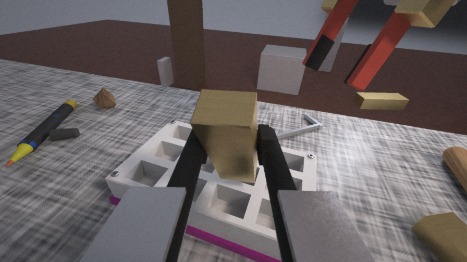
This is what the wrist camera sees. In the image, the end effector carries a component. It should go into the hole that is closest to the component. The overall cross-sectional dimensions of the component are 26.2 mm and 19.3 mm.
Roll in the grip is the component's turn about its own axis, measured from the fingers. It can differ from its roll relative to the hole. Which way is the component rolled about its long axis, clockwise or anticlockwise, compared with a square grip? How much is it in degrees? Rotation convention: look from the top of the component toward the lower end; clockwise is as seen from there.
Clockwise, 9°
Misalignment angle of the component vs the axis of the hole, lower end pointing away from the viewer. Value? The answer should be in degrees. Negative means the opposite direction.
24
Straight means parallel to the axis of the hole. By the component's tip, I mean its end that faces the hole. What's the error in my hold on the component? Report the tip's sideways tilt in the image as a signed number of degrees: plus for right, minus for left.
6°
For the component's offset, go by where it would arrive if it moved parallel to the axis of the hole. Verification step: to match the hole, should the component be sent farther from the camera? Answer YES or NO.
YES
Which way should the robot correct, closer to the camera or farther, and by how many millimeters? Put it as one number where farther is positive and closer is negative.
+7.9 mm
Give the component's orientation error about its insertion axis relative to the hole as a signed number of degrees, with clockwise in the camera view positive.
-8°
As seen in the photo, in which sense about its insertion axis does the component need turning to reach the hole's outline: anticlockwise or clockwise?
clockwise
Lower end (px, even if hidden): (239, 168)
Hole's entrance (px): (241, 171)
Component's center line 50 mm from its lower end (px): (231, 138)
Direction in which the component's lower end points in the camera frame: [0.11, 0.51, 0.85]
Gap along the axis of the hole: 12.0 mm
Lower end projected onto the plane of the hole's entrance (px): (238, 179)
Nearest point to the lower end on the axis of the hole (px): (242, 161)
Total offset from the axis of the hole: 8.0 mm
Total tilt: 25°
